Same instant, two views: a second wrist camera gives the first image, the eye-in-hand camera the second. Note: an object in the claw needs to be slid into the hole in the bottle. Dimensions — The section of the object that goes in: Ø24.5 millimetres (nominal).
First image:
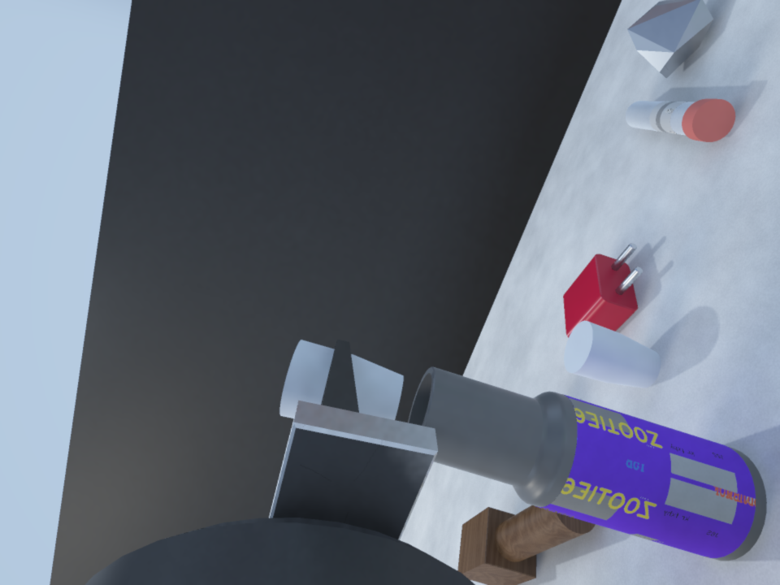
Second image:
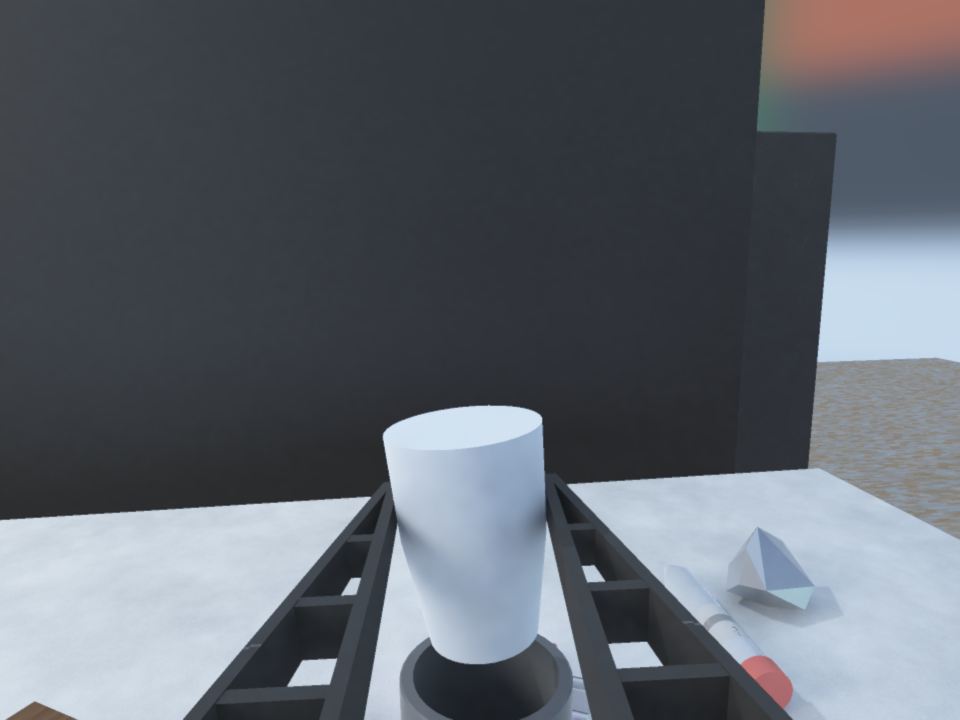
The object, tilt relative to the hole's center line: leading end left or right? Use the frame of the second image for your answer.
Right
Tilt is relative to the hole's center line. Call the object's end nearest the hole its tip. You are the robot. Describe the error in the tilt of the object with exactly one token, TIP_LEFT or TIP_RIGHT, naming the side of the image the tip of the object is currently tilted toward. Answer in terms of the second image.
TIP_RIGHT
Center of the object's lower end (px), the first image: (396,402)
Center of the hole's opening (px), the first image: (418,409)
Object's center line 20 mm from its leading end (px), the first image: (339,388)
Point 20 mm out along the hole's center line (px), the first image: (362,391)
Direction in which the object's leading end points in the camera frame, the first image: [0.97, 0.24, 0.01]
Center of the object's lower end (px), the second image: (484,629)
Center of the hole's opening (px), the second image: (486,670)
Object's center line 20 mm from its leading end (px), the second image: (472,520)
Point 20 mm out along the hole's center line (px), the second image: (485,564)
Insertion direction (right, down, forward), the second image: [0.01, 0.98, 0.18]
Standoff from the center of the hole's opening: 8 mm
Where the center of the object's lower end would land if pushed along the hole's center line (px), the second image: (484,670)
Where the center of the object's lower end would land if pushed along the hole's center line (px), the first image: (418,409)
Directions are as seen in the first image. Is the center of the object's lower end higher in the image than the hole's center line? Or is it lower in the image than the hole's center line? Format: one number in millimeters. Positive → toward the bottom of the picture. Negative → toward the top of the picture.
0
